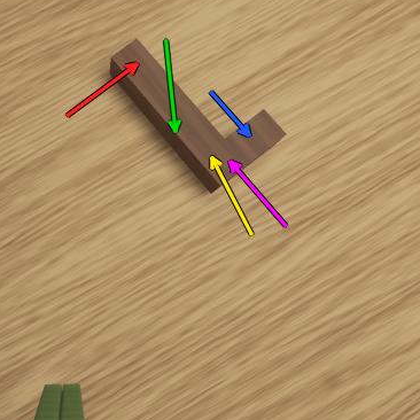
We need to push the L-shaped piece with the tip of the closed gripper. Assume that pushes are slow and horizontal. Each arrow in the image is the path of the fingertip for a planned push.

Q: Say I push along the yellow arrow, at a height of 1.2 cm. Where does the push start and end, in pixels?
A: From [251, 234] to [212, 157]

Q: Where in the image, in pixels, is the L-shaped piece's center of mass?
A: [191, 122]

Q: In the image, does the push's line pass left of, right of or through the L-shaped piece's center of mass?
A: Through it

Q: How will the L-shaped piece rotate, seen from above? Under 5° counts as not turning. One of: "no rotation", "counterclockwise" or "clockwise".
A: no rotation
